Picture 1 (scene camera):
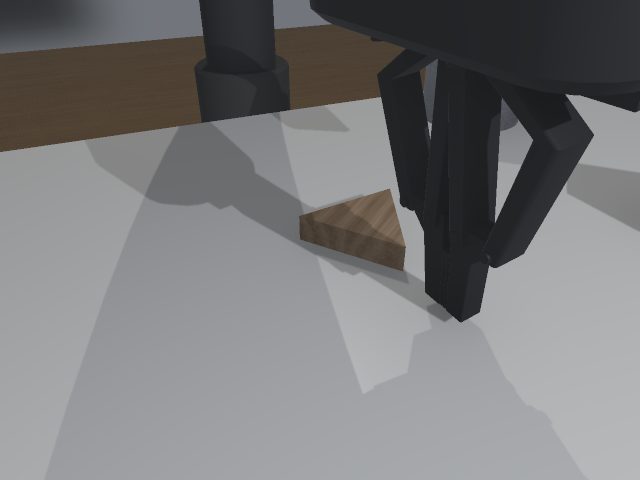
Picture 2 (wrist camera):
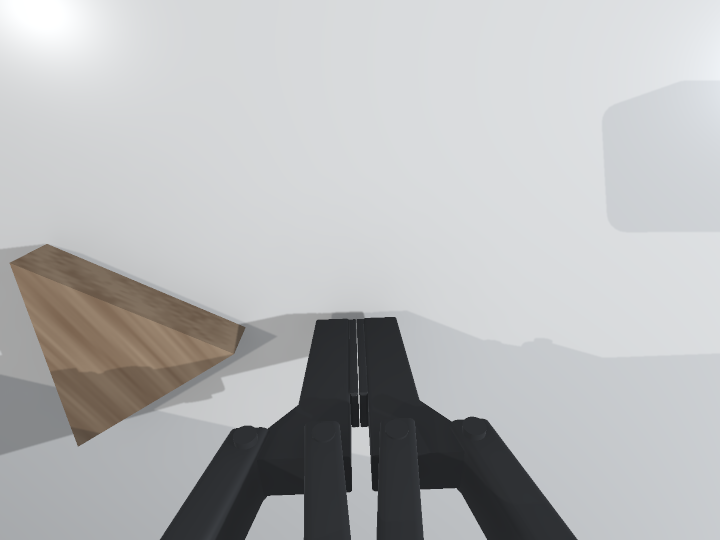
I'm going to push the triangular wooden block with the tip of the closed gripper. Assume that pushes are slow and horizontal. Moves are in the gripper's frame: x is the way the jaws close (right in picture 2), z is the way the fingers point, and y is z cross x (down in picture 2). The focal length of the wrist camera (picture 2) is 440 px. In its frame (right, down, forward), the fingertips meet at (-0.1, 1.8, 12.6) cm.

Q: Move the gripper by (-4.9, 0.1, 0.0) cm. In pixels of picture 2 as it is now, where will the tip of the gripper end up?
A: (186, 344)

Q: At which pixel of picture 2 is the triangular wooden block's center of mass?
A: (122, 345)

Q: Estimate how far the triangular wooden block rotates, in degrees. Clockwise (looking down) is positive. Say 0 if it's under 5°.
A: 0
